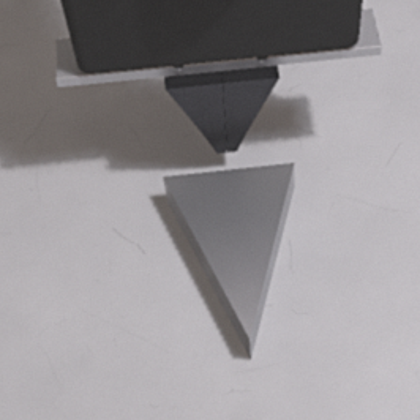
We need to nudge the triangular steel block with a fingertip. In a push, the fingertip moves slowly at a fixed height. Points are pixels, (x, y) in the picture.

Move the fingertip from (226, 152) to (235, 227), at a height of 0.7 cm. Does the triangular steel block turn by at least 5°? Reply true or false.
false

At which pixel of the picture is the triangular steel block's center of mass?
(236, 234)

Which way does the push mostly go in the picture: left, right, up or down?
down
